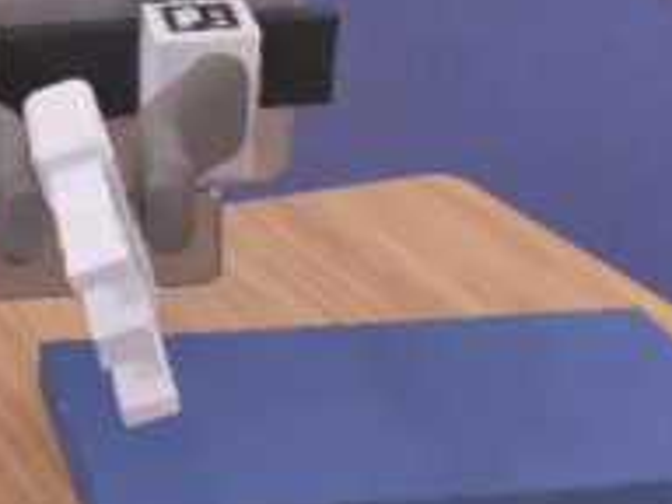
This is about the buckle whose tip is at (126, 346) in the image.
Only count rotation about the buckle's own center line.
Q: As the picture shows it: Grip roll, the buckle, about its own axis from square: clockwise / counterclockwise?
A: Counterclockwise
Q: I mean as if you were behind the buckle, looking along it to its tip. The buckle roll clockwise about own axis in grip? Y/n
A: Yes
